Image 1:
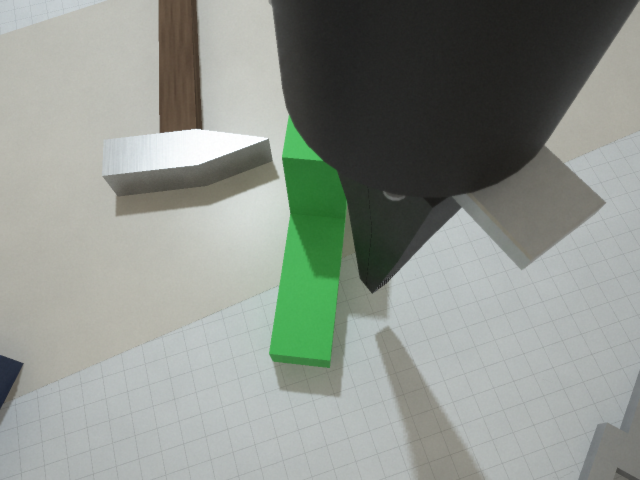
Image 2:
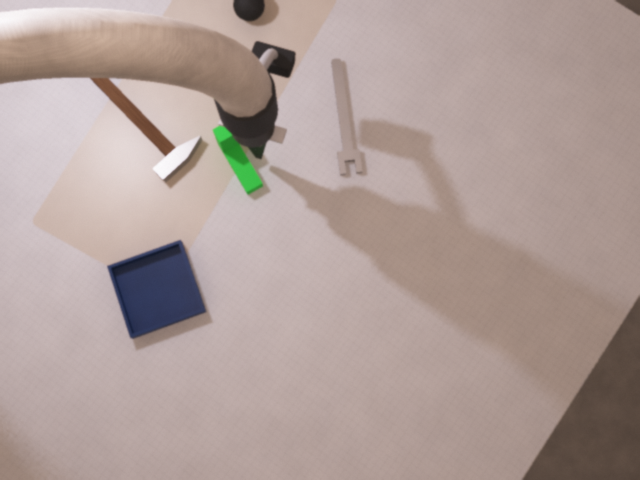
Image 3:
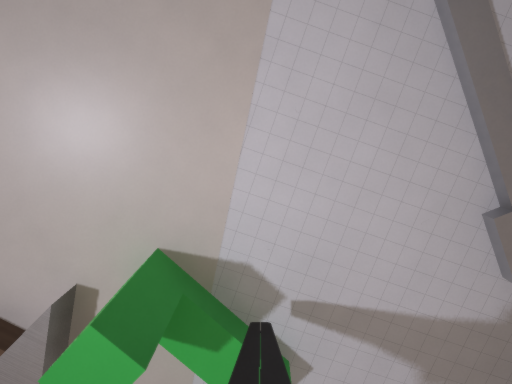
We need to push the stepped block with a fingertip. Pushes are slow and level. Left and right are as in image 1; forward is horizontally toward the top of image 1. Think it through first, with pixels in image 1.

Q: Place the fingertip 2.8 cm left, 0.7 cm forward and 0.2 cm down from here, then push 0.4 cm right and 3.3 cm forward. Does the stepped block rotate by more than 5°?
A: Center of mass: (315, 229)
Path: (309, 270) to (318, 205)
The line of the push goes through the center of mass.
That leaves almost no lever to turn it.
Answer: No.
